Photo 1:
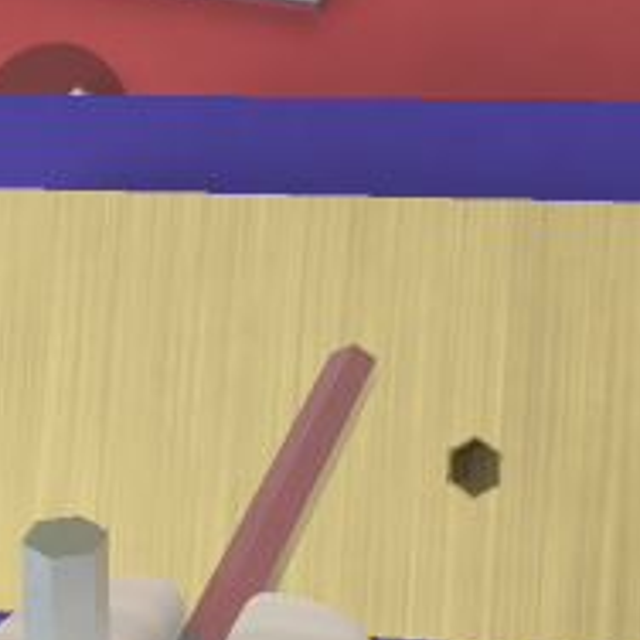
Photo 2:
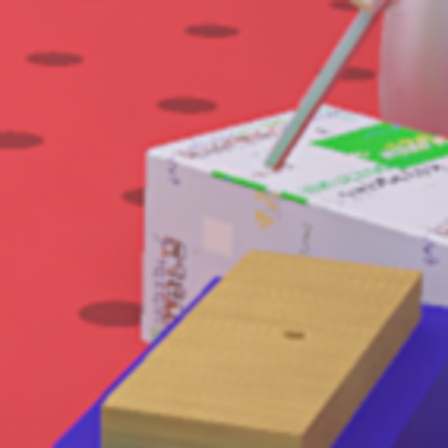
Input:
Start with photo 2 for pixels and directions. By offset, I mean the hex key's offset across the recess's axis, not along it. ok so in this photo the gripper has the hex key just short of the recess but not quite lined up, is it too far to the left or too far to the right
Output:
too far to the left

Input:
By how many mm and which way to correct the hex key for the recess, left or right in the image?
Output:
5.0 mm right

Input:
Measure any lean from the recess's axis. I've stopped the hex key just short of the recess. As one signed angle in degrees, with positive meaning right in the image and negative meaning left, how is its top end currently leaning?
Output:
30°

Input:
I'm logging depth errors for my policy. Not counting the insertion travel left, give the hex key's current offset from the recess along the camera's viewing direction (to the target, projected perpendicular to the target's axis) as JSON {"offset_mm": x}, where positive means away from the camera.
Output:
{"offset_mm": 2.6}

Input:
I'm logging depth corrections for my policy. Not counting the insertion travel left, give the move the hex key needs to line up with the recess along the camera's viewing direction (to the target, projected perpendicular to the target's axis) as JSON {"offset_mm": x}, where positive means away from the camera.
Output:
{"offset_mm": -2.6}

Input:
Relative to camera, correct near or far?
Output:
Near
